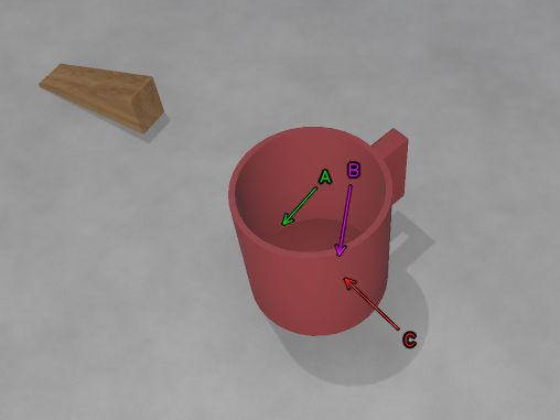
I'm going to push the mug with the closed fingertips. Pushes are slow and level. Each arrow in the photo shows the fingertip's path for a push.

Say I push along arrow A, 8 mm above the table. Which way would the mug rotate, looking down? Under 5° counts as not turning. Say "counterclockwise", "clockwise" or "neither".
counterclockwise
